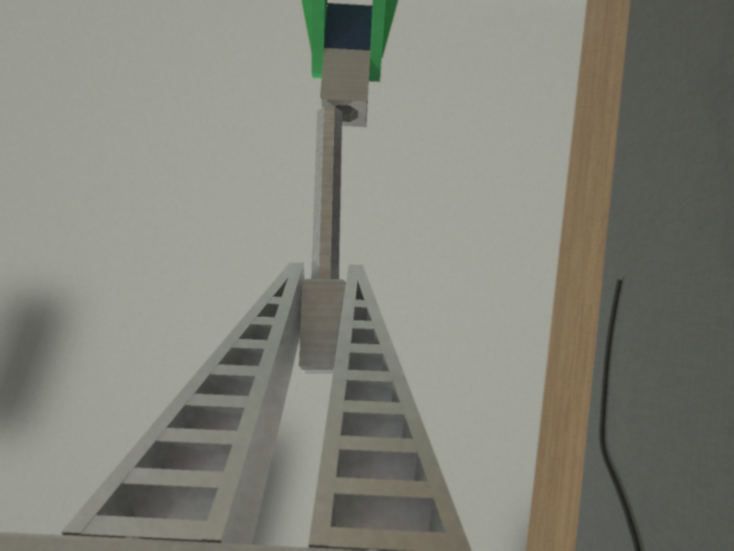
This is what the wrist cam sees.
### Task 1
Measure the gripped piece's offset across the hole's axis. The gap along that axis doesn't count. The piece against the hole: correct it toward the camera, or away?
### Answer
away
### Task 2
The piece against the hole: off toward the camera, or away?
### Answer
toward the camera
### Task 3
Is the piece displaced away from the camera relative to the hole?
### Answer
No
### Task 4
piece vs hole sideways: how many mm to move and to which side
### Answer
5 mm, right
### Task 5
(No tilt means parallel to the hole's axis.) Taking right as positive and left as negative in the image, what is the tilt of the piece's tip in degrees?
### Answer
-2°
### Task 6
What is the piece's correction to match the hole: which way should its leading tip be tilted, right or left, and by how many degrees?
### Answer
Right, 2 degrees
